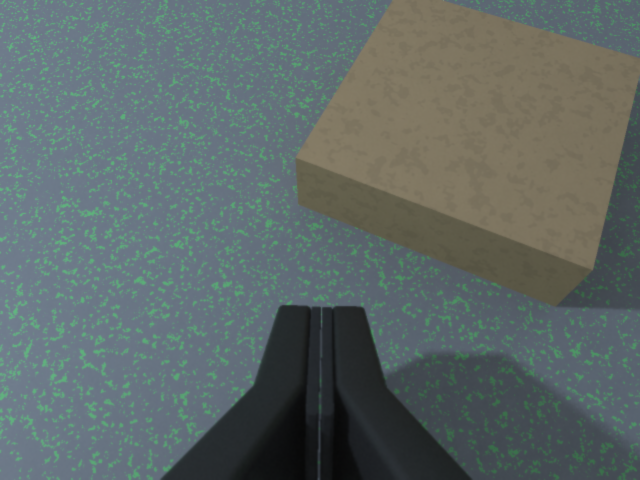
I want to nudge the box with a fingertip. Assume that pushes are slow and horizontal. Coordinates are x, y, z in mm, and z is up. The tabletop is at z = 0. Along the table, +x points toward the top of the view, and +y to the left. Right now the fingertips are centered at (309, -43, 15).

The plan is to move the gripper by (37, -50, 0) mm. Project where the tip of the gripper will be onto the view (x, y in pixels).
(525, 205)

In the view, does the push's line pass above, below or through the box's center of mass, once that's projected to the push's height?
Below it

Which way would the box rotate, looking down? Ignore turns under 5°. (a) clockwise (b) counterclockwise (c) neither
b
